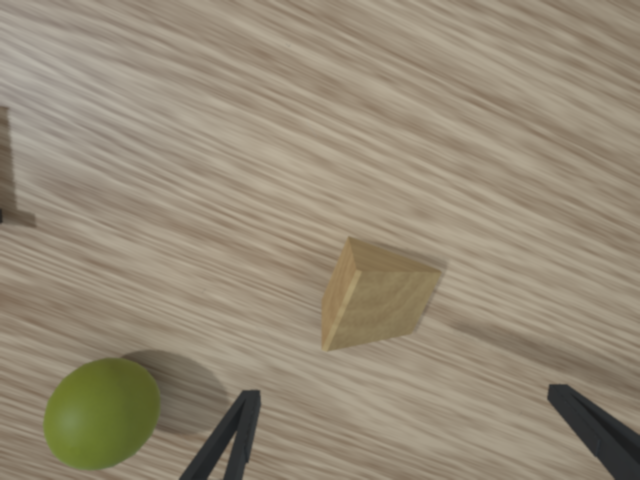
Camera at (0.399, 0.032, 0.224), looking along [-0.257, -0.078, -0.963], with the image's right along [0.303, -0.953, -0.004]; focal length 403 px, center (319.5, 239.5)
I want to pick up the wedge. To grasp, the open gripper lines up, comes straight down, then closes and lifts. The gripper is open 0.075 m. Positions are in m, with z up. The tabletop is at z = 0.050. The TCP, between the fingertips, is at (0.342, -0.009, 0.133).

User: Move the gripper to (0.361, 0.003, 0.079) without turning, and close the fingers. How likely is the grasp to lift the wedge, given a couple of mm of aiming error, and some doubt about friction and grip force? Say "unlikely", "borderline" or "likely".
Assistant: unlikely

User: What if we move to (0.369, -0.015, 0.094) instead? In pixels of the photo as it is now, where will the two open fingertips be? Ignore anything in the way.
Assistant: (314, 263) and (537, 258)

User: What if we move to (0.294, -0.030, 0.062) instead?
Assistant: (298, 395) and (459, 392)

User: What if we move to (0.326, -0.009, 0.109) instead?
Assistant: (258, 390) and (486, 385)

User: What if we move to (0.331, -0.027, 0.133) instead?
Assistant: (314, 446) and (590, 441)
